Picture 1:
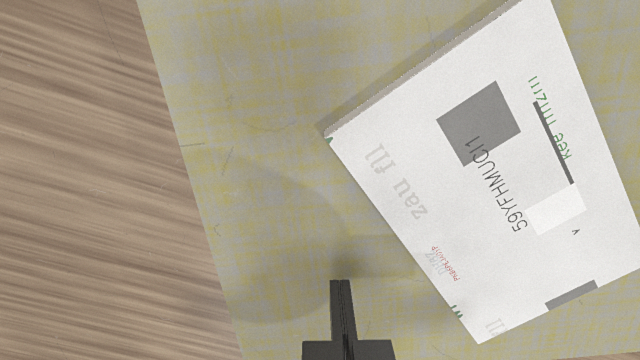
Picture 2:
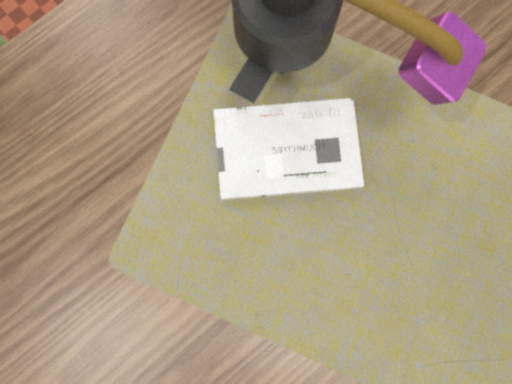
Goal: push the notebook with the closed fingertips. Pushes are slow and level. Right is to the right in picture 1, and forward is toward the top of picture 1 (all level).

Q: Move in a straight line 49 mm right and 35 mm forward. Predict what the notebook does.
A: It slides along with almost no turn.

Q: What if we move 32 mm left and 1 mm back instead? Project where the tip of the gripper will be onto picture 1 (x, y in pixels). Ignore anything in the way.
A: (270, 294)

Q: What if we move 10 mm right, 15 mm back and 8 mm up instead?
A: (361, 329)

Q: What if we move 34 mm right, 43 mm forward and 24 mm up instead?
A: (445, 244)
